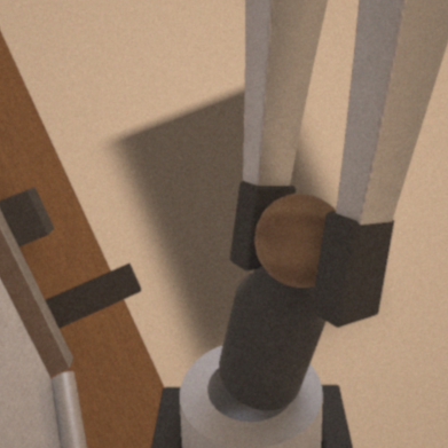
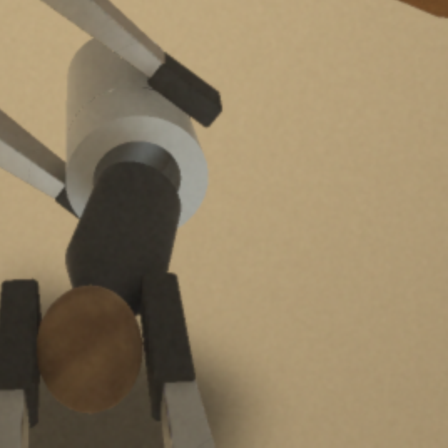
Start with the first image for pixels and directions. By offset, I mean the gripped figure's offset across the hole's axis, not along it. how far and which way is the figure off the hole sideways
2 mm right
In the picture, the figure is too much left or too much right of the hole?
Too much right
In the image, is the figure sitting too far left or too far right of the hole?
Right
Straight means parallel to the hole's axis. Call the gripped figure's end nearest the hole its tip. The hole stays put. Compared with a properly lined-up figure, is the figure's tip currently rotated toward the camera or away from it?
The tip is rotated 14° away from the camera.
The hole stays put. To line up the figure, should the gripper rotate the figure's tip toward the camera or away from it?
Rotate the tip 14° toward the camera.
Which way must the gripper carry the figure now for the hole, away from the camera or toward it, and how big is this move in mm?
Toward the camera, 1 mm.
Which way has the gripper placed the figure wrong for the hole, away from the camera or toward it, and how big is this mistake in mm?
Away from the camera, 1 mm.
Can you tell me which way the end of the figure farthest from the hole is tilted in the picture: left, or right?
Right
